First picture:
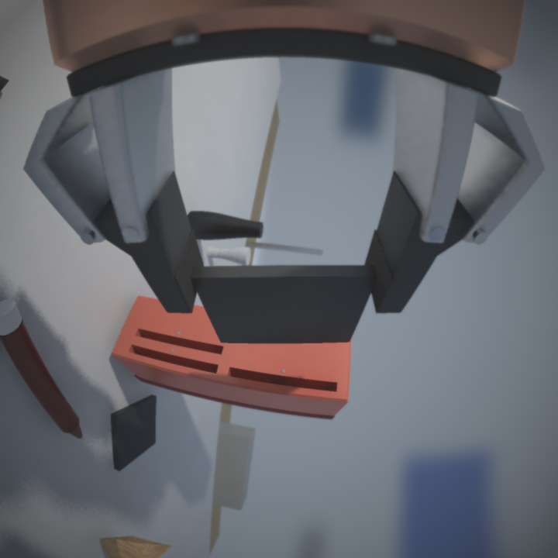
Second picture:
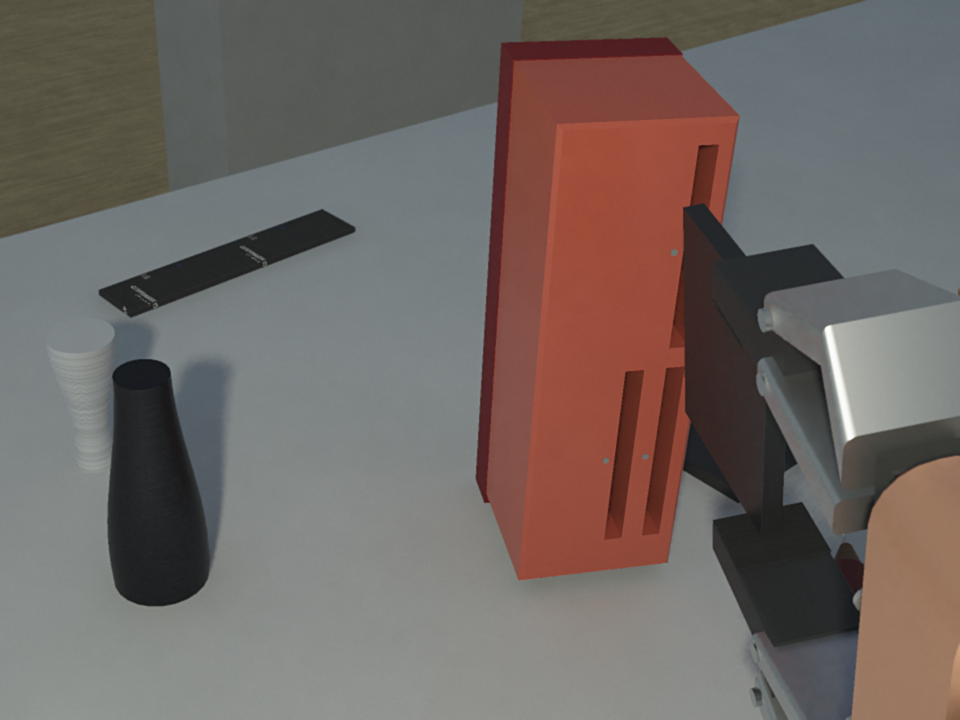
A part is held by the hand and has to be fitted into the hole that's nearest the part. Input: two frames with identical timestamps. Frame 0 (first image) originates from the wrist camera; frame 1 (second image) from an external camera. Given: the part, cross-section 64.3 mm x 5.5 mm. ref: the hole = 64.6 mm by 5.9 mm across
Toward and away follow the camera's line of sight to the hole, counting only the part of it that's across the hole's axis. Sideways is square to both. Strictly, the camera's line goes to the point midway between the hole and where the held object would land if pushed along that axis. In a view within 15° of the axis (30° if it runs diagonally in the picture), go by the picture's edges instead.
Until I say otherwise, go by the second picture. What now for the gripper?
Turn the part 9° clockwise, as seen from its back end. Shift the part 9.5 mm to the right and 6.9 mm away from the viewer. Then slide it straight in.
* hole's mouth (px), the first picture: [282, 380]
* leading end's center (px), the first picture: [285, 338]
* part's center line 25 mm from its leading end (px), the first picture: [284, 313]
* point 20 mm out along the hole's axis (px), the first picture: [282, 369]
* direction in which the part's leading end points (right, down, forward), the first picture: [0.01, 0.60, 0.80]
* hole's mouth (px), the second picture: [693, 250]
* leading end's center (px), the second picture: [693, 312]
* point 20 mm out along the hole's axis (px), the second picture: [718, 285]
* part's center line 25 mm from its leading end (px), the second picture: [730, 365]
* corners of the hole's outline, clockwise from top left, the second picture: [698, 145], [719, 144], [687, 346], [669, 348]
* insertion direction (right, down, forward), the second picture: [-0.22, -0.54, 0.81]
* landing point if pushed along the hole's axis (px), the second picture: [653, 254]
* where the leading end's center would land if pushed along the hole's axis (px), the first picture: [284, 362]
